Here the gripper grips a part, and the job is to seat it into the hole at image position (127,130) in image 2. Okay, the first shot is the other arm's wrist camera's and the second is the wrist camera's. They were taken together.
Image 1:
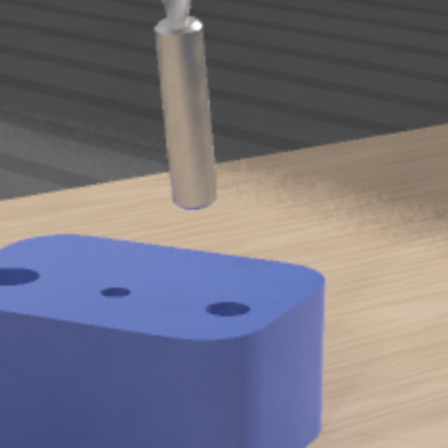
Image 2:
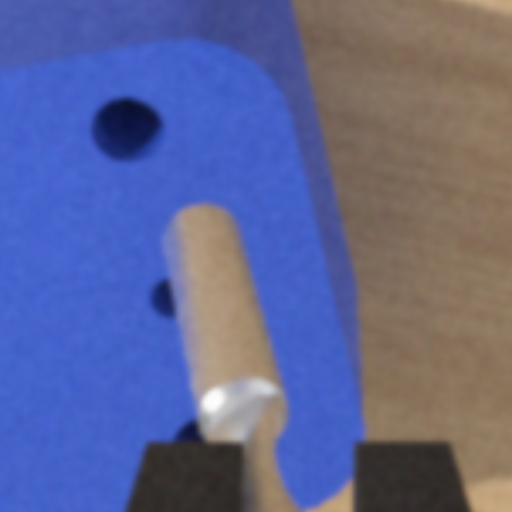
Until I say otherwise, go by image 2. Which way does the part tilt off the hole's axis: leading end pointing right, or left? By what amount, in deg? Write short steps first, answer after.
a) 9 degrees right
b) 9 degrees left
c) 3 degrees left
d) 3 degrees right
Leading end at [200, 234]
30 mm back along its center line: [243, 413]
If it were straight, that would be at [184, 421]
The difference has a component of 57.8 px right
At about 11.82 px/mm, that's 57.8 / 11.82 = 4.9 mm
Its back end leans asin(4.9 / 30) = 9° that way, so its leading end points left
Answer: b

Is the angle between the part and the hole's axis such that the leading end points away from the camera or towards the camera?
away
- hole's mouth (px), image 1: [227, 309]
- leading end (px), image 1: [195, 202]
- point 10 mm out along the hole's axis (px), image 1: [227, 254]
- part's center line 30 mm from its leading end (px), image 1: [178, 29]
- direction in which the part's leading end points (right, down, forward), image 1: [0.09, 0.85, 0.52]
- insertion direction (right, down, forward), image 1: [0.00, 0.92, 0.39]
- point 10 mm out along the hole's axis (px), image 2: [119, 176]
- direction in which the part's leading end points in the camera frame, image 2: [-0.17, -0.41, 0.90]
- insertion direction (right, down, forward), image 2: [0.00, -0.43, 0.90]
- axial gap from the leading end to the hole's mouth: 21.3 mm
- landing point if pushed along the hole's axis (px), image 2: [210, 131]
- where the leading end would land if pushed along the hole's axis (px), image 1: [195, 322]
